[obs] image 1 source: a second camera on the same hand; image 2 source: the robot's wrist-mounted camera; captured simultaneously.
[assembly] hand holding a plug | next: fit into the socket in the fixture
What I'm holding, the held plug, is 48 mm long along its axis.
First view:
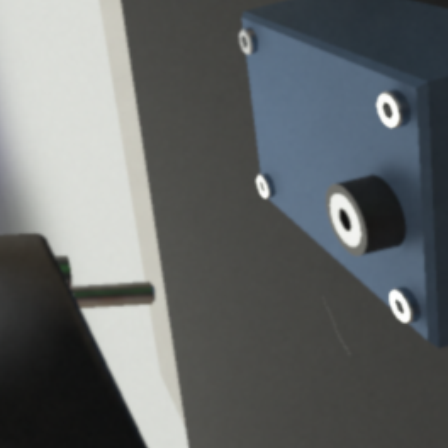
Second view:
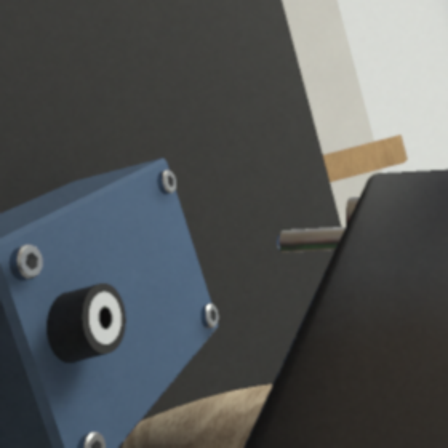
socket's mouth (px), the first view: (345,219)
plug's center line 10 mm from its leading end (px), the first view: (97,296)
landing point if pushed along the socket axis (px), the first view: (346,246)
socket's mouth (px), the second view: (105,317)
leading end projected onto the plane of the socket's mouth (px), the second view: (97,289)
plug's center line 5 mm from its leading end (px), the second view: (306,240)
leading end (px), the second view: (279,241)
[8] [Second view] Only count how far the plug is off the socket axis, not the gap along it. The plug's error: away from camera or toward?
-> Toward the camera.
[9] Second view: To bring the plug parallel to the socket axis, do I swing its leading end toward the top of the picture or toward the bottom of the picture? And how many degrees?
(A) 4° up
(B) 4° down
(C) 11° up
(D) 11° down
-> D
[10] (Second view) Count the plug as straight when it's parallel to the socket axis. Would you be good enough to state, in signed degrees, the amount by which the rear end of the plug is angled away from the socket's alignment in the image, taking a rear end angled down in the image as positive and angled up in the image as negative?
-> +11°
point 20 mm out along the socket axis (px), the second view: (210,290)
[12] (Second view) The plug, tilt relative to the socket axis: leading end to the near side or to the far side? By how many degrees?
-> 3° to the near side
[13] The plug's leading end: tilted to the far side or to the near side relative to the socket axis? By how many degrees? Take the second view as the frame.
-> 3° to the near side
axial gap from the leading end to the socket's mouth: 34.6 mm
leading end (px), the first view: (153,292)
